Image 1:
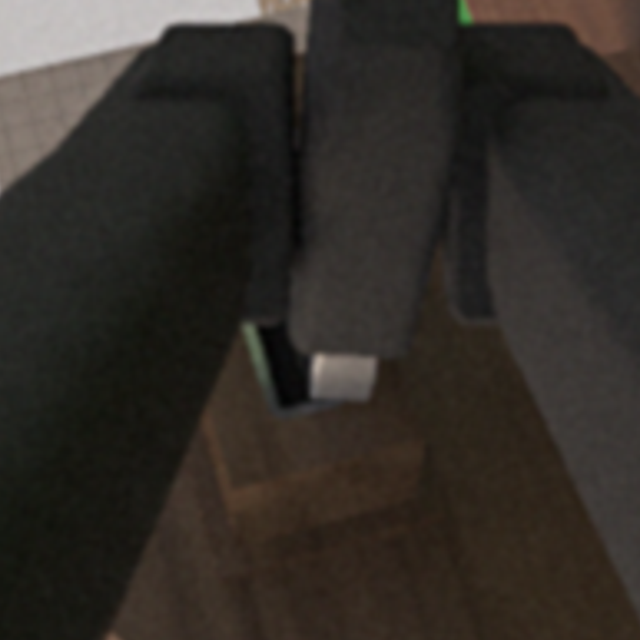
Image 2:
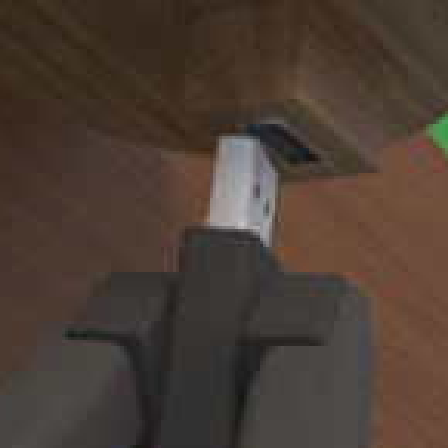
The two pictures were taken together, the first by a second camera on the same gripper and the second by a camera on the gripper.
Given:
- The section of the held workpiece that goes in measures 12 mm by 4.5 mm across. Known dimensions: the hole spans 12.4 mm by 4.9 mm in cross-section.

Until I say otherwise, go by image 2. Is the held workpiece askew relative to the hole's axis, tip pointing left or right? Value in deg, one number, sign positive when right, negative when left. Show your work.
Tip at [249, 155]
30 mm back along its center line: [216, 397]
If it were straight, that would be at [228, 397]
The difference has a component of 11.2 px left
At about 9.03 px/mm, that's 11.2 / 9.03 = 1.2 mm
Its tail end leans asin(1.2 / 30) = 2° that way, so its tip points right
Final answer: 2
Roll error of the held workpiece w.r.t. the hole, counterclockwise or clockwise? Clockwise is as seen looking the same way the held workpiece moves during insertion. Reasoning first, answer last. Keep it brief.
Across its tip, its midline runs from [231, 154] to [267, 156]
Matched to the hole, that would run from [233, 156] to [265, 154]
So it's rolled about 17° clockwise
Final answer: Clockwise
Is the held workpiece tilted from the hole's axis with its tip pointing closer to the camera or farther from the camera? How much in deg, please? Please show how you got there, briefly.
If it were straight, the held workpiece would be seen about 67° from end-on
It's seen about 69° from end-on
Its tail end leans 69 - 67 = 2° farther from the camera, so its tip points closer to the camera
Final answer: Closer, 2 deg
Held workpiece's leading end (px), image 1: [340, 329]
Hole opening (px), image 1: [288, 333]
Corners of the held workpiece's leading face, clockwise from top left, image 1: [312, 260], [369, 262], [369, 400], [310, 398]
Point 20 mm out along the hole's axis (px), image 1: [287, 207]
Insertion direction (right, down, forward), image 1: [-0.03, 0.53, 0.85]
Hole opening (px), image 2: [284, 144]
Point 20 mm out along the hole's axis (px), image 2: [271, 301]
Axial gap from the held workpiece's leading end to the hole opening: 1.7 mm
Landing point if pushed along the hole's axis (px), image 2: [251, 142]
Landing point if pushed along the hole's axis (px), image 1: [340, 338]
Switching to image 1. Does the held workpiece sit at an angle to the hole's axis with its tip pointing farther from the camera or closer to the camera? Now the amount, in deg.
Closer, 1 deg
